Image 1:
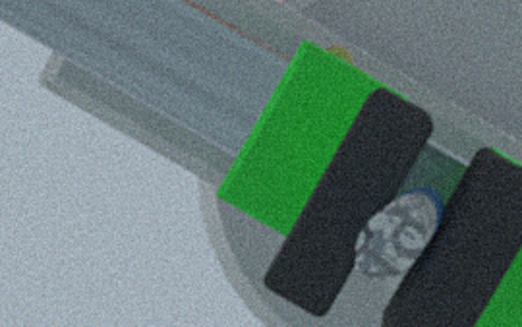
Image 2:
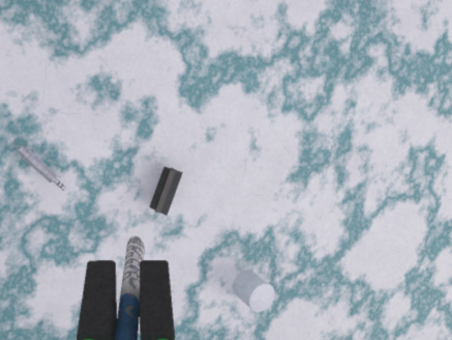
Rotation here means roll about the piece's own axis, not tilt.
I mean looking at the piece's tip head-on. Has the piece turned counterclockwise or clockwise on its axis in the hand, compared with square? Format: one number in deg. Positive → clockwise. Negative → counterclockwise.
7.2

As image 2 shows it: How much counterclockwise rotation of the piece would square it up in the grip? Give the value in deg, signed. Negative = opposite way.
-7.2

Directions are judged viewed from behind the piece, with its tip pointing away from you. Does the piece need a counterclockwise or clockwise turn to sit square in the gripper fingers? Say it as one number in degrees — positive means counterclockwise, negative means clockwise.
-7.2

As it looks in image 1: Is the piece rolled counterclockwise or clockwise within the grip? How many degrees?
7.2 deg clockwise
